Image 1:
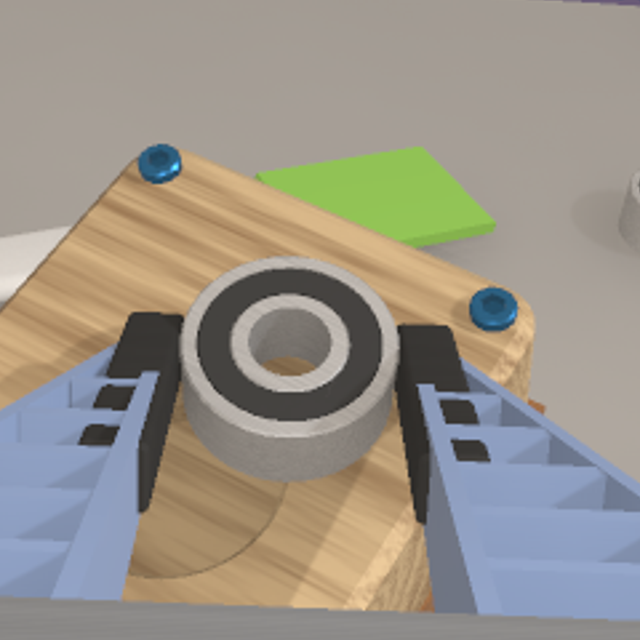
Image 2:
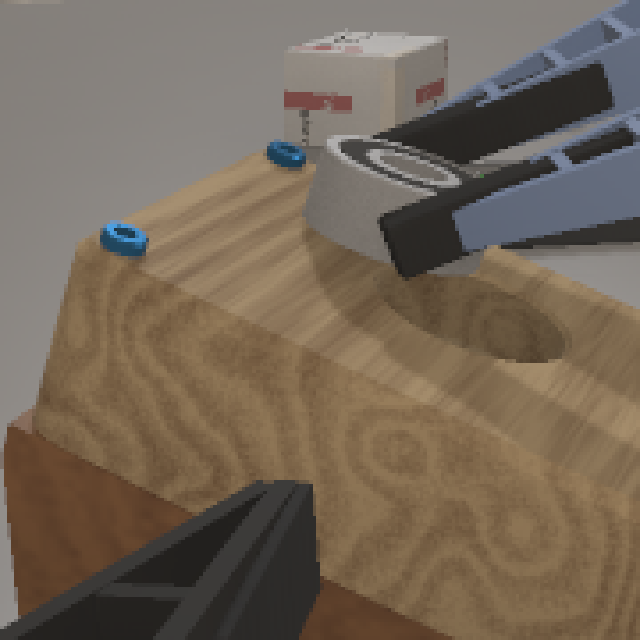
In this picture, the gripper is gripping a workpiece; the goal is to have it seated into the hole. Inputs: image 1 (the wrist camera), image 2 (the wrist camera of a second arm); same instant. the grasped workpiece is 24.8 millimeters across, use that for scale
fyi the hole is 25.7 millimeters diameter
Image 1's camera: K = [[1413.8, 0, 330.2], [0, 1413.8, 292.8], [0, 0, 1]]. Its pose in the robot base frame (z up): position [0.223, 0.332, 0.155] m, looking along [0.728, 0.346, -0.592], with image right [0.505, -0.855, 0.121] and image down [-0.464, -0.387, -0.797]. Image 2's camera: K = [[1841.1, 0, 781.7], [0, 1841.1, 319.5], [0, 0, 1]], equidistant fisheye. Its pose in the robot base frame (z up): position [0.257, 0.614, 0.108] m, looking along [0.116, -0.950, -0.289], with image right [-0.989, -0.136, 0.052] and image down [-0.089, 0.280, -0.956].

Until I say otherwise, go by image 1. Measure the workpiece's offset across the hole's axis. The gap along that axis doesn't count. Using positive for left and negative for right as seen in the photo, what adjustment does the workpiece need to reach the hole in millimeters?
+15 mm

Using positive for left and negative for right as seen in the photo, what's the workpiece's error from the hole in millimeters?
-15 mm

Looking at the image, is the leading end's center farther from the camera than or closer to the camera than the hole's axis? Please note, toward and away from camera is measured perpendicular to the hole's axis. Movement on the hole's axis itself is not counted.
Farther

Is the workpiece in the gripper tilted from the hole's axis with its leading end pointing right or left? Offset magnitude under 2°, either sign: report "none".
Left

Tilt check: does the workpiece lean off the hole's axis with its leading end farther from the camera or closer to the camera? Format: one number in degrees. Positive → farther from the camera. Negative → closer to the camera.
+1.6

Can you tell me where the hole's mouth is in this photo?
(172, 470)

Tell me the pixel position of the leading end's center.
(287, 389)

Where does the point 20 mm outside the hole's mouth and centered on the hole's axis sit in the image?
(144, 376)

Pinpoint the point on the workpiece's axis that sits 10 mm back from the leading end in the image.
(290, 342)

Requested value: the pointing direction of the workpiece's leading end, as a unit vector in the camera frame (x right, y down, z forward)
[-0.05, 0.59, 0.81]

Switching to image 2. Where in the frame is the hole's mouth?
(473, 309)

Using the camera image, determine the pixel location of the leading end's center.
(391, 238)

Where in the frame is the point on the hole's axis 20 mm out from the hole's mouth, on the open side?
(526, 170)

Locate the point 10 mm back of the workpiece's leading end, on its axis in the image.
(413, 168)

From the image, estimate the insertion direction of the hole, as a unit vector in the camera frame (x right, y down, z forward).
[-0.38, 0.87, 0.31]

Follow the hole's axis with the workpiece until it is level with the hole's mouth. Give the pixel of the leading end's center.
(387, 250)

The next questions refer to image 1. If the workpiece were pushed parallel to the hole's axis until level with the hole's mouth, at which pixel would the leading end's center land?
(289, 397)
